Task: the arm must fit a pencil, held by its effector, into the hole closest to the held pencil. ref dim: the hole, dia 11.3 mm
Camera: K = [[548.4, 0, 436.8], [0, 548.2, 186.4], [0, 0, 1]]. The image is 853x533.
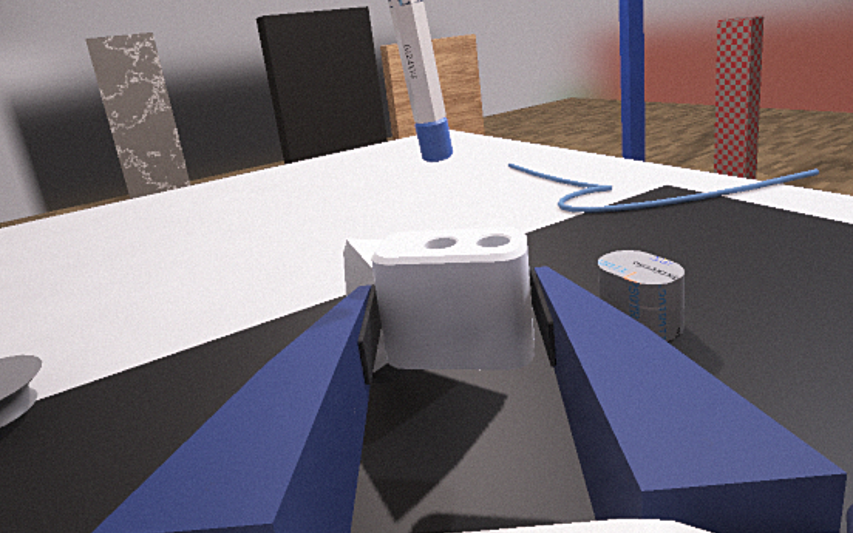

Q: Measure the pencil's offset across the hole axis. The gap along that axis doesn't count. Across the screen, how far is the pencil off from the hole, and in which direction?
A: 3 mm to the right
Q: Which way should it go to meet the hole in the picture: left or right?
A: Left
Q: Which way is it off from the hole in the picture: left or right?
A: Right
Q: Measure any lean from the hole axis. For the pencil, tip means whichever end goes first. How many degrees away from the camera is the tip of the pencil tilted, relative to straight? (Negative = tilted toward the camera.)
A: 4°
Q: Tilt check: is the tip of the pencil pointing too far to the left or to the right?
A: right
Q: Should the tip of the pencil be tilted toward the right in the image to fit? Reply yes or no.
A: no
